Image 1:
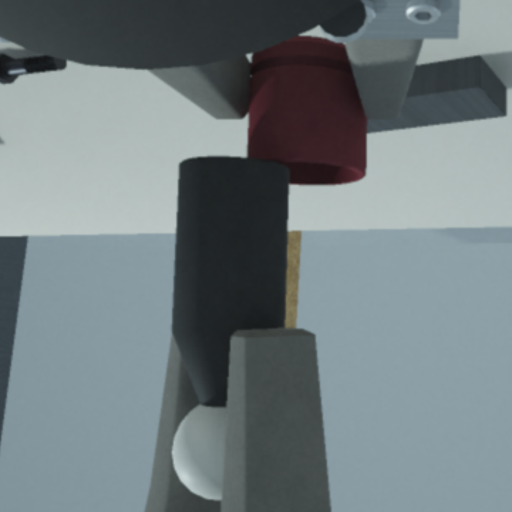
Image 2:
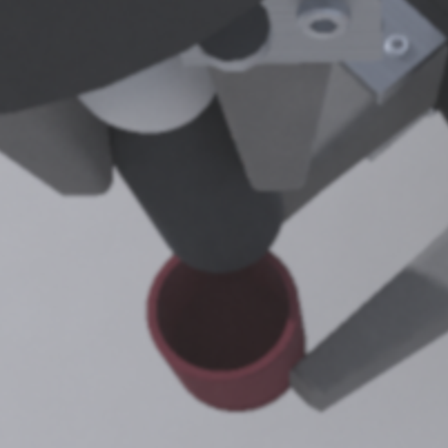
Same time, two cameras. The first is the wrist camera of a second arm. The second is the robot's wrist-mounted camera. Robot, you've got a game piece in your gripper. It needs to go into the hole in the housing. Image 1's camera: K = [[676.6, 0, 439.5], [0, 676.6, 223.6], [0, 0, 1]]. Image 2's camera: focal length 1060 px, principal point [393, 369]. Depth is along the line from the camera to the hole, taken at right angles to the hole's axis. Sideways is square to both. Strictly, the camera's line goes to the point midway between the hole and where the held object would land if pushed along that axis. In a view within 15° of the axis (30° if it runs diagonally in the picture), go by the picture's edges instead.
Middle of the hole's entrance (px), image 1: [307, 174]
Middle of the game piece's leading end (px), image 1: [235, 165]
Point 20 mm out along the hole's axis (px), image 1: [304, 273]
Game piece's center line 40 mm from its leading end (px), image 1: [227, 383]
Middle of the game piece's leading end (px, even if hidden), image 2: [221, 213]
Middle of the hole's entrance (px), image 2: [222, 307]
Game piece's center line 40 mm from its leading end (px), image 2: [165, 96]
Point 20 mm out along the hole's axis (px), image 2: [204, 263]
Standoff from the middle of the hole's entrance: 0.7 mm
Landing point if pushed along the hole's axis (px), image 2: [222, 215]
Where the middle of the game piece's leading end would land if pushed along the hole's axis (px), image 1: [235, 162]
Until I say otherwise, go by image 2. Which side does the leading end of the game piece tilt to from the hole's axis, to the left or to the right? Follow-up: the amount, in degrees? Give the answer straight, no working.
Right, 3°
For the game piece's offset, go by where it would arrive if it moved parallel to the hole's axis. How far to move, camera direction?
14.5 mm toward the camera.
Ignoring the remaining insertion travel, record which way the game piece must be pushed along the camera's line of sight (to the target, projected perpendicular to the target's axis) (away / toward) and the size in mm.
Toward, 14.5 mm
